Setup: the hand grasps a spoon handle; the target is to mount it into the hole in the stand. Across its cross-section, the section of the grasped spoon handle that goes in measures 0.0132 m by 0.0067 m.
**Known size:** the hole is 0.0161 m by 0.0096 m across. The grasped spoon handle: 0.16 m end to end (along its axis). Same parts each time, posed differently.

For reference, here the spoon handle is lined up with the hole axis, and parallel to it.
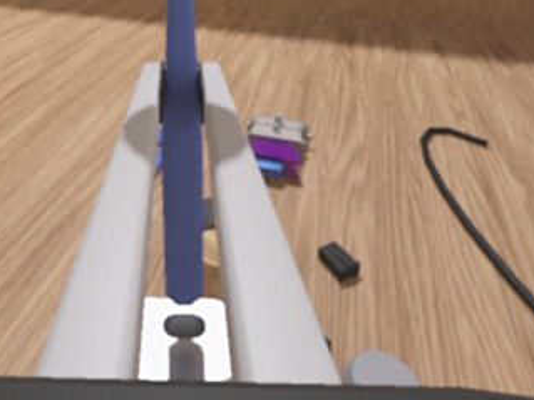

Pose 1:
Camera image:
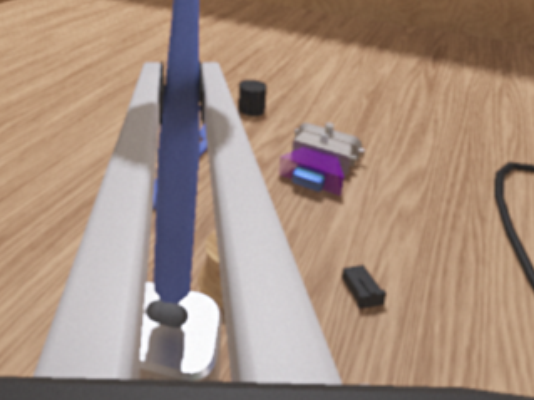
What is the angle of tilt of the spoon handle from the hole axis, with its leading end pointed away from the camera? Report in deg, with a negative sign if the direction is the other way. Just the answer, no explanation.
1
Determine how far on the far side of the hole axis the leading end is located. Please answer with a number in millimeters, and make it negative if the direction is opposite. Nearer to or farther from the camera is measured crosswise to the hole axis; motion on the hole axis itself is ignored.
-1.1
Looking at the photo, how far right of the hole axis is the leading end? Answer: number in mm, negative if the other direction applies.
1.5
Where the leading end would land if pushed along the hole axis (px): x=171, y=315

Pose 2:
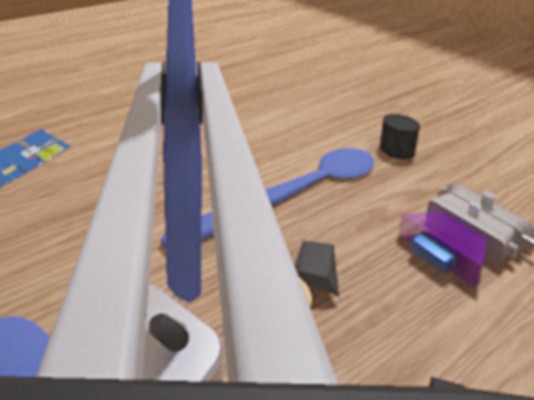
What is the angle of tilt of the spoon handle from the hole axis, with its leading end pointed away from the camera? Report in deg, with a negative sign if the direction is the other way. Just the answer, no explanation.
1
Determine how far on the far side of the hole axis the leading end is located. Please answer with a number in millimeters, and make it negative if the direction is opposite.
6.5
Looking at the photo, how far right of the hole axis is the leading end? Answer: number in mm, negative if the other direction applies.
5.7
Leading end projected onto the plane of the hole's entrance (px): x=184, y=314

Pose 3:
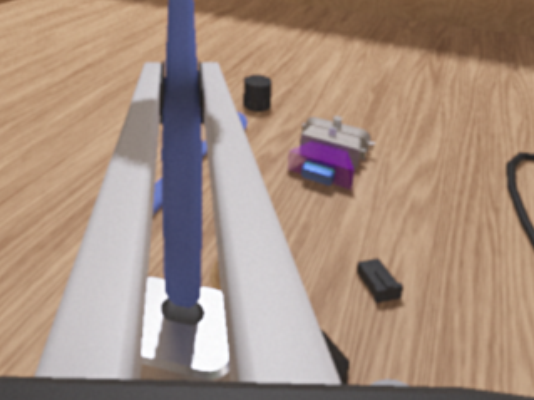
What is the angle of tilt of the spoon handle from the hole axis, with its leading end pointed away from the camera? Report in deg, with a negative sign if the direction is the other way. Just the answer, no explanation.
0
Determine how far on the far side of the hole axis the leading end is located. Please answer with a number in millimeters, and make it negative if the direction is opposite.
1.2
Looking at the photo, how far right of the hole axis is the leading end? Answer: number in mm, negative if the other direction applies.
0.2
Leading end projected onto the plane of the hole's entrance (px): x=182, y=307

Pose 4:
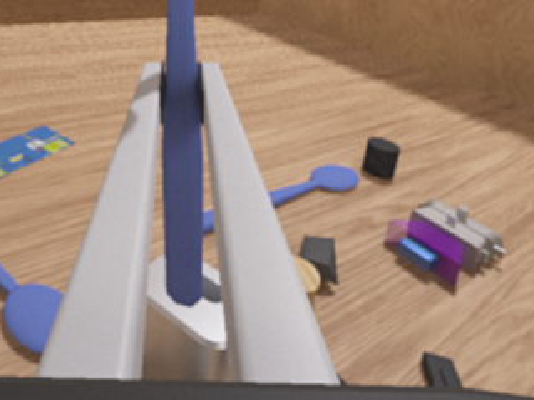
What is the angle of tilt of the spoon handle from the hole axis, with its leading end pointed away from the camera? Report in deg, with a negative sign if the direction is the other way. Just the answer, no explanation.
6
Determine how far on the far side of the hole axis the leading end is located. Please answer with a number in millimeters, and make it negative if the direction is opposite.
-15.1
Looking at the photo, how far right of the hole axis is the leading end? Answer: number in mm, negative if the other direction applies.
-7.1
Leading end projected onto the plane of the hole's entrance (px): x=182, y=316

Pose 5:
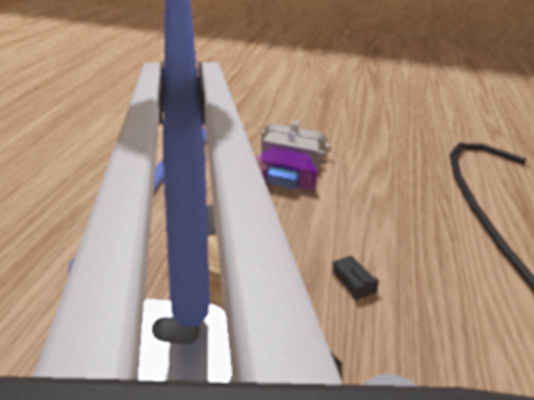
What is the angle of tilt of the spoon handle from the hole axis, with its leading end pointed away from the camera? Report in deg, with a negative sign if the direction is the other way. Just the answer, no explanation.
-3
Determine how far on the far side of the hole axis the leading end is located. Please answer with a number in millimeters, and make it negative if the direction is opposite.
3.0
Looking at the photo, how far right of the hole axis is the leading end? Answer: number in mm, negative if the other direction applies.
5.1
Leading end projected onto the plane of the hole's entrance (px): x=190, y=321

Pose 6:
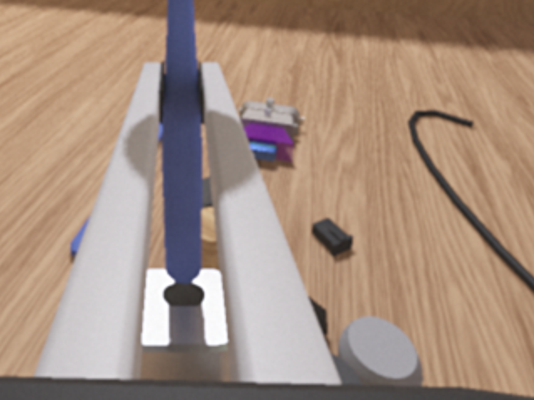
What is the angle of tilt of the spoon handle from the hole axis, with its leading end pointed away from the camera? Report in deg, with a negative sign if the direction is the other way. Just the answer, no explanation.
7
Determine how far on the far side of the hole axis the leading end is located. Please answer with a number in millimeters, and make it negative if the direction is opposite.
5.3
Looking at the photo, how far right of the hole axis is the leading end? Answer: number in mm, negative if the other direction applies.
-0.1
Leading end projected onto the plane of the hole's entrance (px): x=183, y=281

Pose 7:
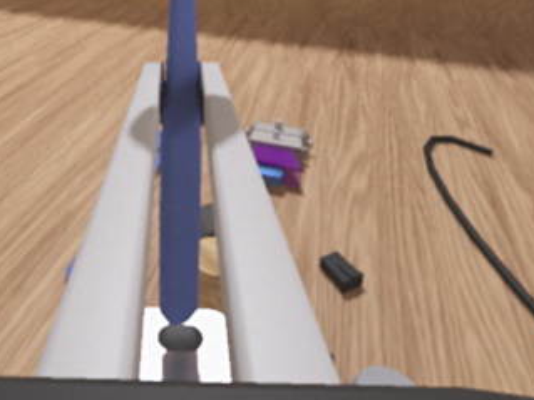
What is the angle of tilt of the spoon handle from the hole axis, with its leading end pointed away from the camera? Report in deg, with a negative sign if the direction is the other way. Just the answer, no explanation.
-4
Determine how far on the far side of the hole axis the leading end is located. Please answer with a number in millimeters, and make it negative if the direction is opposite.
0.0
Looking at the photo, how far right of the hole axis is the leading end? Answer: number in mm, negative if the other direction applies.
-0.5
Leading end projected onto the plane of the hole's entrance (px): x=178, y=337
